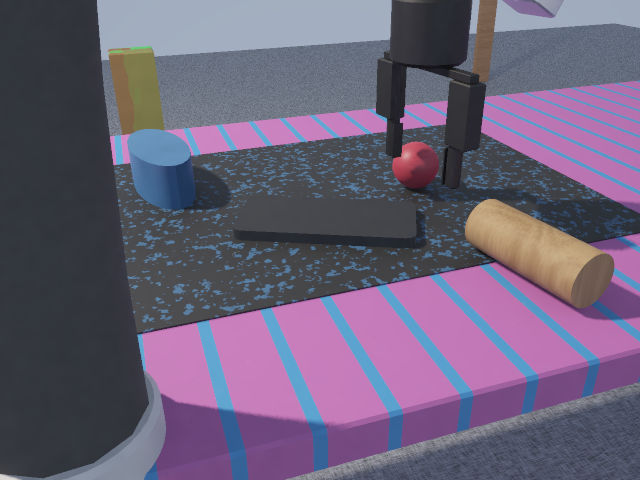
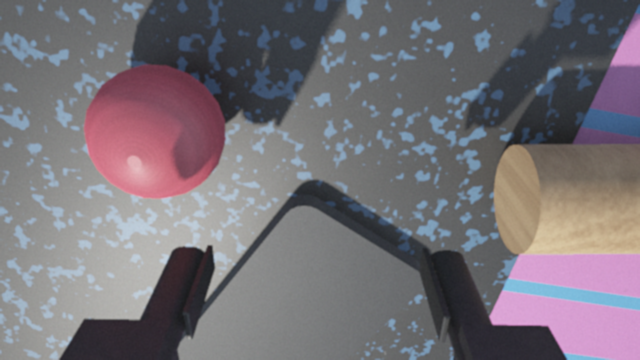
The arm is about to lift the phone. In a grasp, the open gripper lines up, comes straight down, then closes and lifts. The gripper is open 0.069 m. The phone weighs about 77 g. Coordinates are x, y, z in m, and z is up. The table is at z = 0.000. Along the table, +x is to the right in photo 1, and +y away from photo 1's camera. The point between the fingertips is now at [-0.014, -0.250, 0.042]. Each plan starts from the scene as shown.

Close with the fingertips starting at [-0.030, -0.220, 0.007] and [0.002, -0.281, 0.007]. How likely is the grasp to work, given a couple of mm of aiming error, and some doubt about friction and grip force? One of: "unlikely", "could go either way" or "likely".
unlikely

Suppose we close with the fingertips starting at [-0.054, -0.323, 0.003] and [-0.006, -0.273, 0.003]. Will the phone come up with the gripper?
No.
